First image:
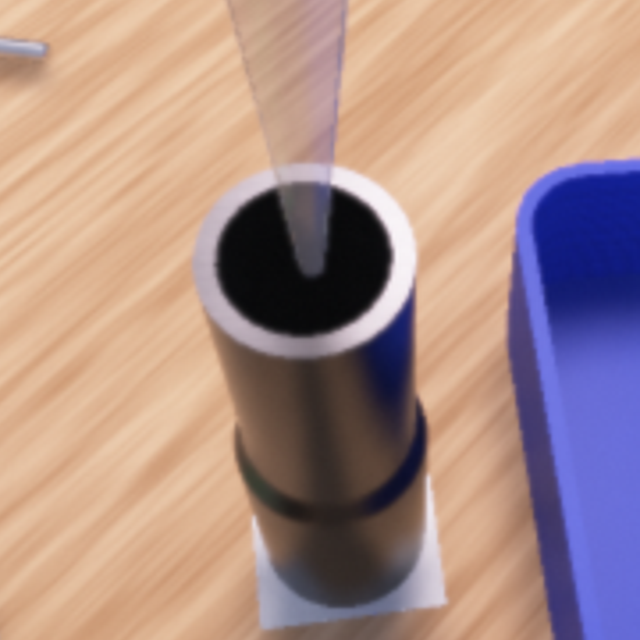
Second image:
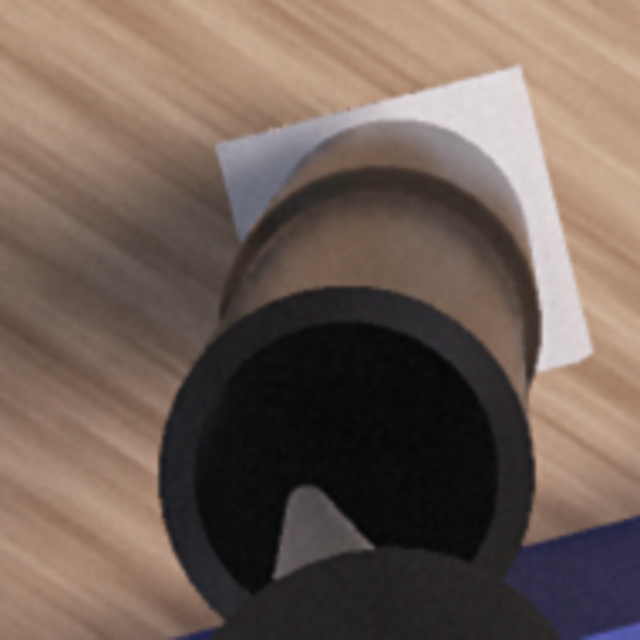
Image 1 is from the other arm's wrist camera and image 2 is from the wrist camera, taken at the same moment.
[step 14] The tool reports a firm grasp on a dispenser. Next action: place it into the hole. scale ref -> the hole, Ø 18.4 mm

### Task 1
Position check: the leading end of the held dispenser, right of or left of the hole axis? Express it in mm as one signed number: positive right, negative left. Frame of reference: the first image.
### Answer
1
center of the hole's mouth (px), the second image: (346, 475)
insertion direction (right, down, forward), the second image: [-0.01, 0.03, 1.00]
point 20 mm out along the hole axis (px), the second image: (326, 565)
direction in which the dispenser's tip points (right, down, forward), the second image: [-0.15, 0.04, 0.99]

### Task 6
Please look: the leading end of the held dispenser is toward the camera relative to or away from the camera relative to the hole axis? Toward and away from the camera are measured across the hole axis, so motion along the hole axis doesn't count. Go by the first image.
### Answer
toward
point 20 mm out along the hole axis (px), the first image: (289, 150)
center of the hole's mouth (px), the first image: (304, 257)
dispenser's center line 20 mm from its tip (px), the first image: (300, 134)
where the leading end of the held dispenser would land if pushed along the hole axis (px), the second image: (309, 495)

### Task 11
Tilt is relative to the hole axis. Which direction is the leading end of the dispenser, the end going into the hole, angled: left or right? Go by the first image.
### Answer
left
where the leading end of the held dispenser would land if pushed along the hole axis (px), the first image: (313, 277)
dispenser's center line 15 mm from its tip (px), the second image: (326, 572)

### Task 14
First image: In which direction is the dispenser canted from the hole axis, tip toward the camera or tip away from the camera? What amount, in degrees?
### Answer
8° toward
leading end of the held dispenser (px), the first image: (311, 266)
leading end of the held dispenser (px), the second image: (306, 505)
